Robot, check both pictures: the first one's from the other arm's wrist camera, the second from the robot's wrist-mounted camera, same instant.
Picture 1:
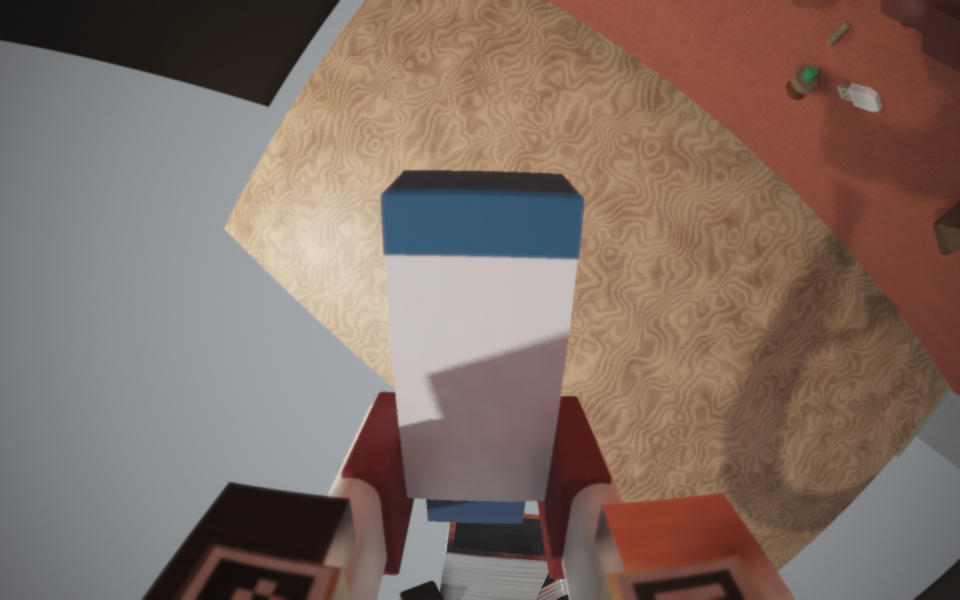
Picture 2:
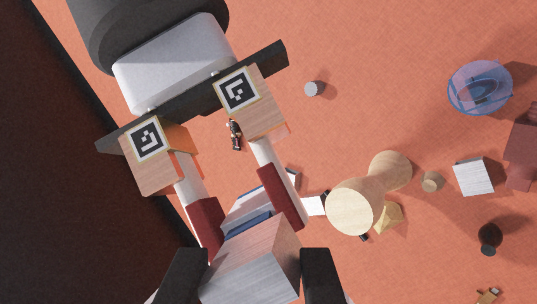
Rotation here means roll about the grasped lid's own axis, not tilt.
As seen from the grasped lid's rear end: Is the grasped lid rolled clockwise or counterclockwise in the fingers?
counterclockwise
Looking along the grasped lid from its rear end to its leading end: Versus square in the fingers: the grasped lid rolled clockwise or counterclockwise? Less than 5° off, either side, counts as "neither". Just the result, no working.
counterclockwise
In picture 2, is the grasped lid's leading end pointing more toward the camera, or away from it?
away
